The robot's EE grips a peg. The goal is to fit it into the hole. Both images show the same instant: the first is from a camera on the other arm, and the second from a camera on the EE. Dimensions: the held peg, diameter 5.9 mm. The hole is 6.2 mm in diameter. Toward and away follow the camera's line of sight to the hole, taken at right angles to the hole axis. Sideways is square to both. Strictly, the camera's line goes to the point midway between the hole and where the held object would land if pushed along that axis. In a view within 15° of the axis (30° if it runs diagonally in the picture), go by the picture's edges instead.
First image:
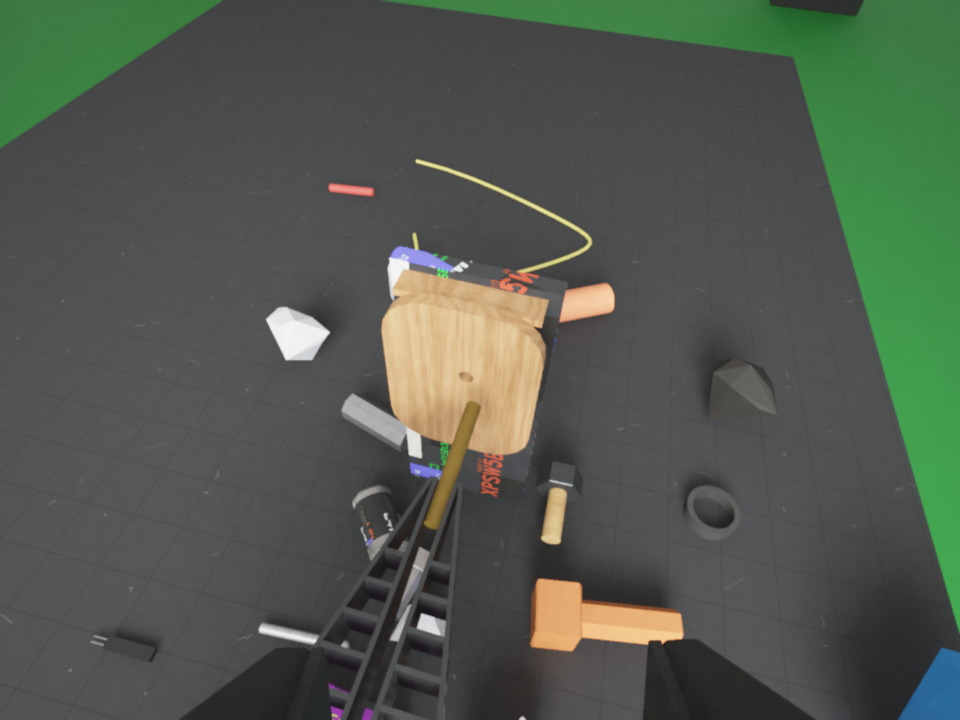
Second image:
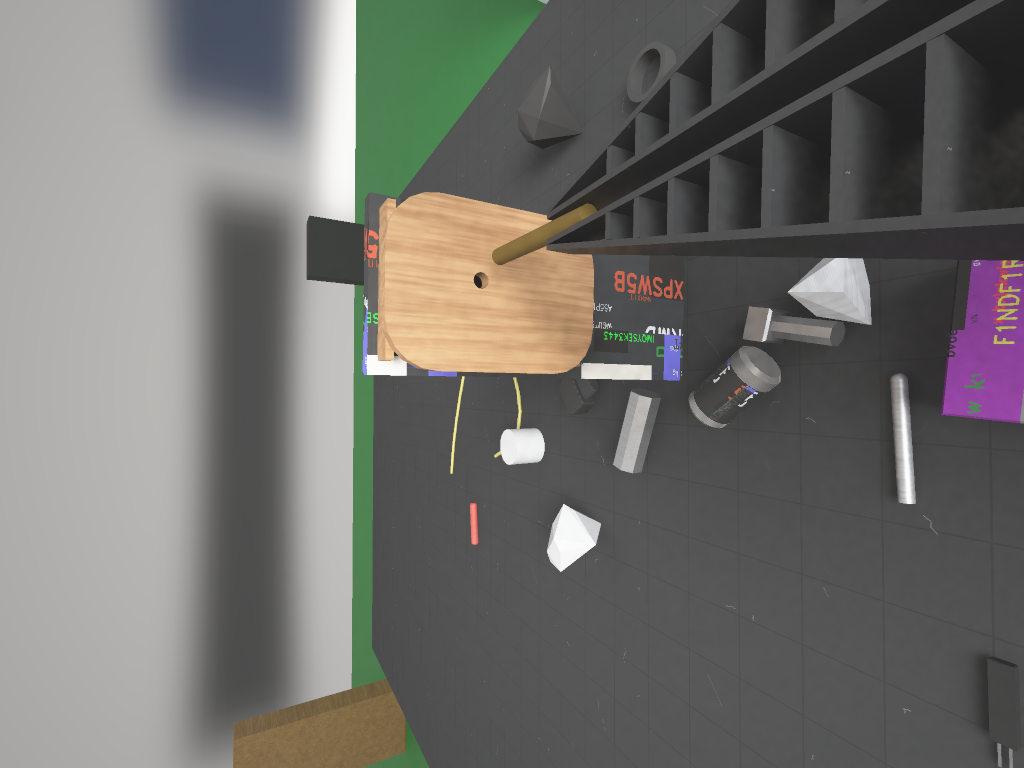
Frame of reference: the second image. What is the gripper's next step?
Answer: Move the peg 5 mm toward the bottom of the picture and 4 mm to the near side. Then slide it straight in.
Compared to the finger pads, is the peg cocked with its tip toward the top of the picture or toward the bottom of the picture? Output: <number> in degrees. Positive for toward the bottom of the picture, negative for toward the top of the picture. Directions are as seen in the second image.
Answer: 0
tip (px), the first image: (473, 405)
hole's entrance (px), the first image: (465, 377)
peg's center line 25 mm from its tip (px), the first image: (455, 459)
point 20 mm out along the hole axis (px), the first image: (451, 416)
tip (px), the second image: (499, 256)
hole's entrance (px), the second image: (481, 280)
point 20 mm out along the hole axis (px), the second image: (506, 270)
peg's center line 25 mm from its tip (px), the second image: (536, 239)
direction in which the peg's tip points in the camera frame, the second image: [-0.48, -0.02, 0.87]
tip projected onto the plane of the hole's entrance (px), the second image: (485, 263)
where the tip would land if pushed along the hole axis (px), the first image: (481, 383)
